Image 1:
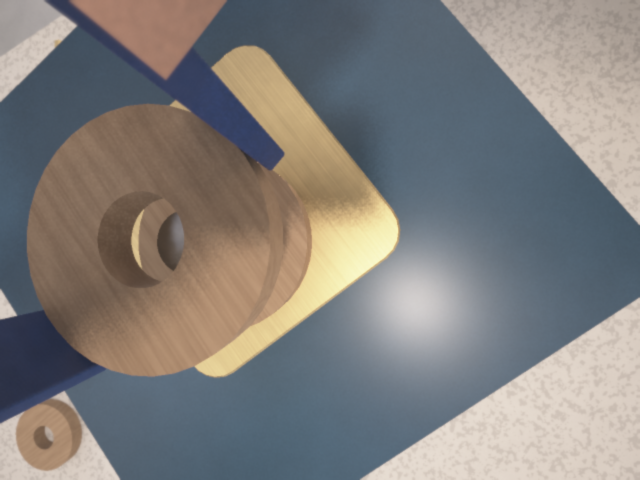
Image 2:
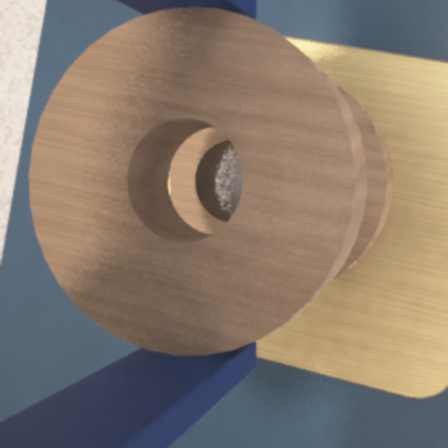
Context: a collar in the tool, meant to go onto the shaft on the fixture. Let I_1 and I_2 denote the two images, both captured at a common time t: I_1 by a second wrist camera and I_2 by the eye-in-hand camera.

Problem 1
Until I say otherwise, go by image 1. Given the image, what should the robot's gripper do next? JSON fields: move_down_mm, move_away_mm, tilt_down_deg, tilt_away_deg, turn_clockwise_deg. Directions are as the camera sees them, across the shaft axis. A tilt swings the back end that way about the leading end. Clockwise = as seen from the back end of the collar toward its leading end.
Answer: {"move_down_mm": 0.4, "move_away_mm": -0.6, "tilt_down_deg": 0, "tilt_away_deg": -1, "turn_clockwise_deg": 0}
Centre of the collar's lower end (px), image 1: (169, 240)
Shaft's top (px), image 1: (186, 242)
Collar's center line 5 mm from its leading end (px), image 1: (151, 239)
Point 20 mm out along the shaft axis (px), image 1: (111, 242)
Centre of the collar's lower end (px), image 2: (218, 180)
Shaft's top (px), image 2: (233, 181)
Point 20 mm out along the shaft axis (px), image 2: (138, 181)
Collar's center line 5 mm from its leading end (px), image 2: (197, 180)
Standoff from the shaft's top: 5.3 mm
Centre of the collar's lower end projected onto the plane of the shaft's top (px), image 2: (237, 180)
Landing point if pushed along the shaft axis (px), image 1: (184, 240)
